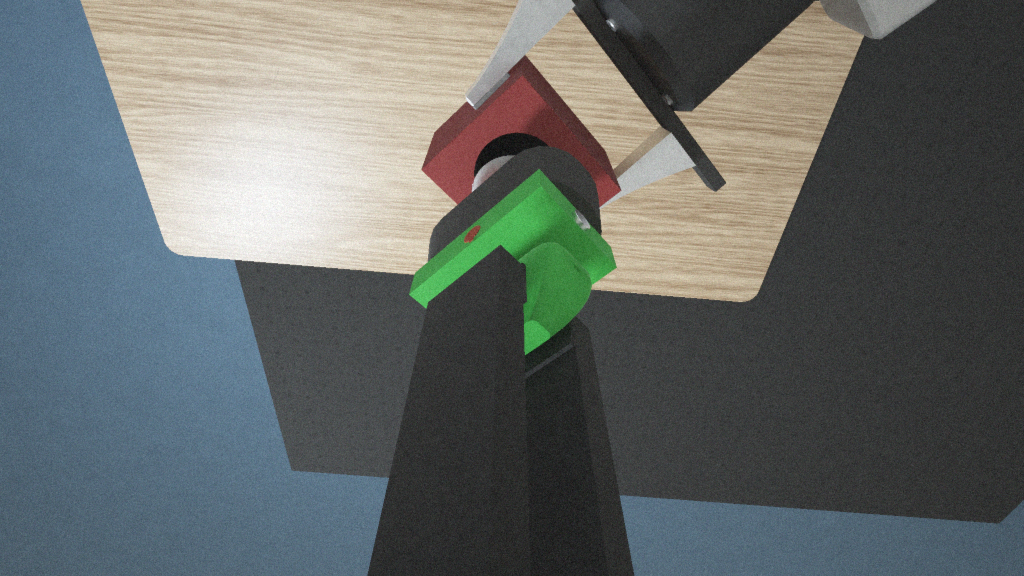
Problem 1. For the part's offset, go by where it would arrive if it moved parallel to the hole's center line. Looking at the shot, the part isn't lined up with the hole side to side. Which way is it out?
Left
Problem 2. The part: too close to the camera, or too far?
Too far
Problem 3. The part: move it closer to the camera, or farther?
Closer
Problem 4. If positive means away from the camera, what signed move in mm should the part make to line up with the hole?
-2.1 mm
